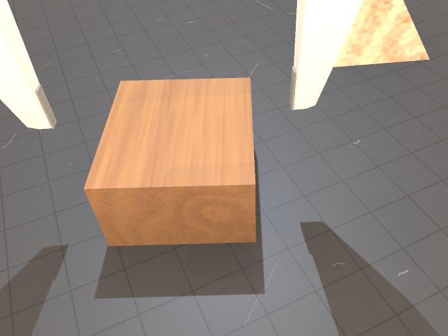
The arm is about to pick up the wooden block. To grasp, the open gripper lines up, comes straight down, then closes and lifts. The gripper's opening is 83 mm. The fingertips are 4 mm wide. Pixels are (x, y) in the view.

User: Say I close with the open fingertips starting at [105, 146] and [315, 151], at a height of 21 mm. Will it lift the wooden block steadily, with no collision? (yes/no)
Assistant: yes
